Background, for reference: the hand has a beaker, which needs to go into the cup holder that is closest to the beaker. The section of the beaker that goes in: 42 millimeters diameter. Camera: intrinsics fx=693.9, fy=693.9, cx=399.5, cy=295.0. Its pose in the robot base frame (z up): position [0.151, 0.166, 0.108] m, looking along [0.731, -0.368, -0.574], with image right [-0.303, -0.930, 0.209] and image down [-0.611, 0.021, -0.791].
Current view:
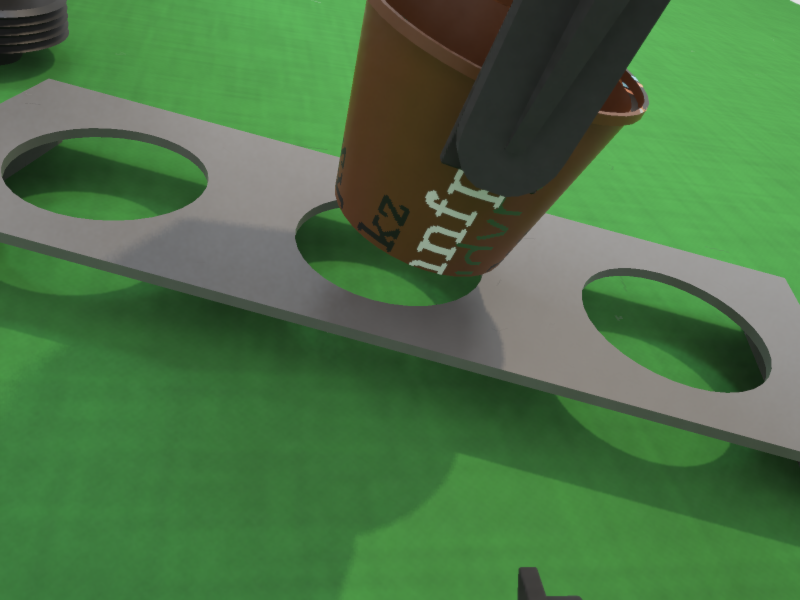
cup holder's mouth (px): (391, 246)
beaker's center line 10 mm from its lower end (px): (439, 179)
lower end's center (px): (421, 215)

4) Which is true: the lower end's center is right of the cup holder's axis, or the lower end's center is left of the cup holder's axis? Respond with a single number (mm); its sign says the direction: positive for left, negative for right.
-5.3

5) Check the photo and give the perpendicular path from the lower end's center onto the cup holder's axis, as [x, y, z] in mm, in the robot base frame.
[8.5, 1.8, 0.0]
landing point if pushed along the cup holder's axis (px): (408, 266)

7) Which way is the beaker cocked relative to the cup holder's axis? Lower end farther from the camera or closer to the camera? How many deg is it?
farther, 1.4 deg
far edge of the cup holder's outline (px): (403, 203)

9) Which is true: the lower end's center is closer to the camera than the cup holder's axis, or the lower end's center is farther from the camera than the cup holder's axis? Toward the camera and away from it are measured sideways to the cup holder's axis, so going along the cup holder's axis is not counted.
closer

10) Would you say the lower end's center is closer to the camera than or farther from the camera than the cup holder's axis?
closer
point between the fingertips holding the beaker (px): (468, 103)

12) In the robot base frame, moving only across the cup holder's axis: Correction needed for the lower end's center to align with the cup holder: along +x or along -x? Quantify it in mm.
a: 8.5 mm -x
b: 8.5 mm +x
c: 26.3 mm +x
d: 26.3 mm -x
b

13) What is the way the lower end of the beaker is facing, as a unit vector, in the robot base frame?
[0.09, 0.14, -0.99]

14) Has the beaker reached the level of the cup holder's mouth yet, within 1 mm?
no

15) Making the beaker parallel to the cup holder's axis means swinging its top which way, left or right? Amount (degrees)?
left, 9.6 deg

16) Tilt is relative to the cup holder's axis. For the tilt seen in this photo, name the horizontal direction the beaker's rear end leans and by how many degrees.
Right, 9.6°
